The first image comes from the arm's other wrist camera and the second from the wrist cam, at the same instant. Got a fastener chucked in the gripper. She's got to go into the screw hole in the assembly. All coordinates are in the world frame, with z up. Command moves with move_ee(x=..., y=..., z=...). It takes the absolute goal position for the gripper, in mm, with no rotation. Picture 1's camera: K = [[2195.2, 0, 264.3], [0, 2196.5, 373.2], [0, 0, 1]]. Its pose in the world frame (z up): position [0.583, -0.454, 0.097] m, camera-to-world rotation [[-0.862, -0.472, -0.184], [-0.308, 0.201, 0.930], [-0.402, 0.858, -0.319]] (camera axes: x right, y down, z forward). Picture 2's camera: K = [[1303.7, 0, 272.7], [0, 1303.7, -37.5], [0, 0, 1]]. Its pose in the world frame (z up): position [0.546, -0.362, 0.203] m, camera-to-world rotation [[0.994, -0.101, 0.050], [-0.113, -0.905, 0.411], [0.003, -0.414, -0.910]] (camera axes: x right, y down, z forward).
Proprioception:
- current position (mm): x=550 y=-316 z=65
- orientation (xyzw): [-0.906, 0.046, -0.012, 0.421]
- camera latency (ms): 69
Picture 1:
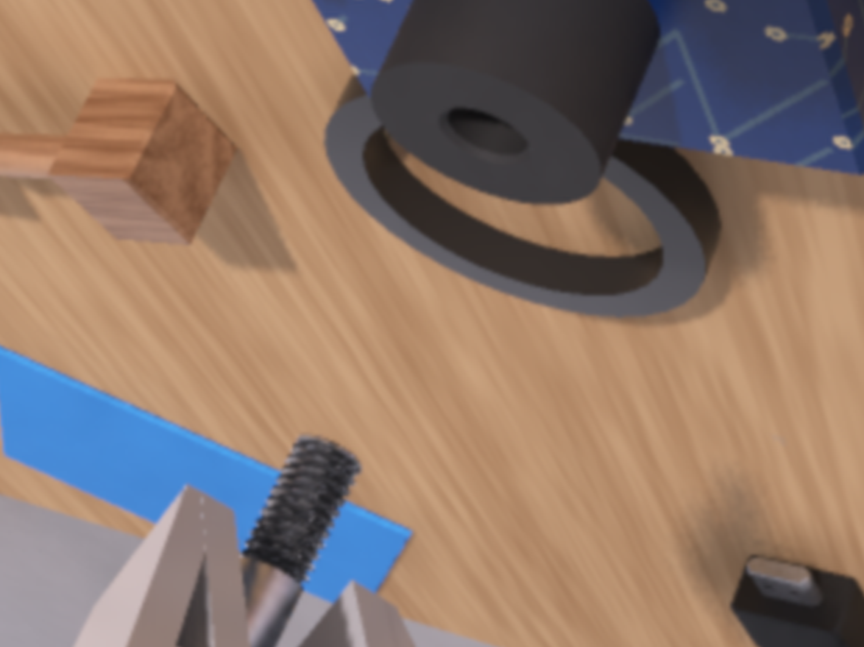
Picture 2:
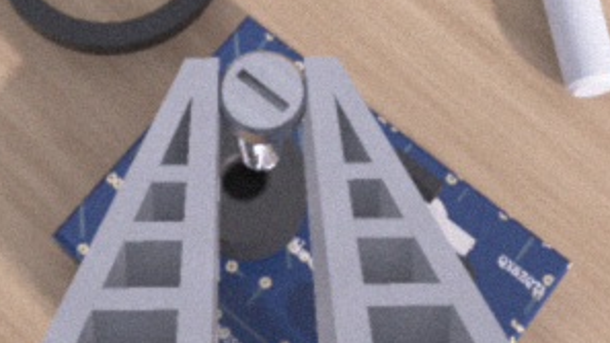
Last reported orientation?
[-0.906, 0.046, -0.012, 0.421]
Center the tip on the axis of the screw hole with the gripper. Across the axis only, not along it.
move_ee(x=548, y=-311, z=65)
